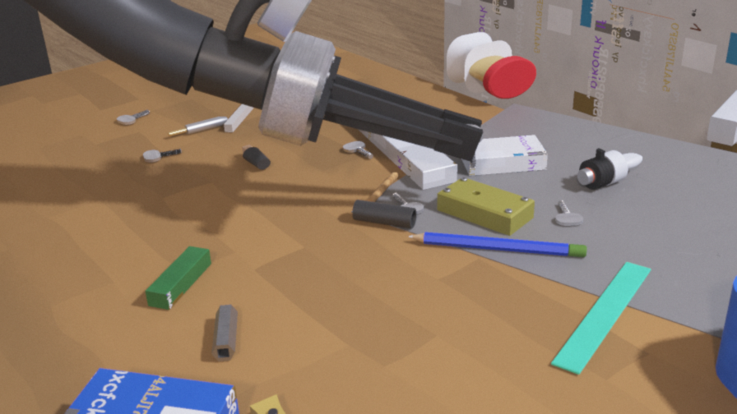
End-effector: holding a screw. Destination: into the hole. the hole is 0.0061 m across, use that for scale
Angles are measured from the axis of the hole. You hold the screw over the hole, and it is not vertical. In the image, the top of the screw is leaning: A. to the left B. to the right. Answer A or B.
A
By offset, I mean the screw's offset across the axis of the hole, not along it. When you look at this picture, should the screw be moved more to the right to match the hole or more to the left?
right
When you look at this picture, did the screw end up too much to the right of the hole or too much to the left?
left
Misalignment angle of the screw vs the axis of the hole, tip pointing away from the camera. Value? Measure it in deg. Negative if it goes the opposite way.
-4
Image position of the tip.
(473, 166)
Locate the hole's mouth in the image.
(476, 192)
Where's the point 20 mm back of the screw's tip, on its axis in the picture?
(471, 142)
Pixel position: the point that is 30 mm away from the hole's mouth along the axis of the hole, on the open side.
(477, 157)
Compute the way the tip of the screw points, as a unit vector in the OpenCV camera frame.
[0.14, 0.90, 0.41]
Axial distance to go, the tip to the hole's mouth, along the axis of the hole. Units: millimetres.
23 mm
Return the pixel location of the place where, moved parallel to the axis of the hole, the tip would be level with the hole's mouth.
(472, 193)
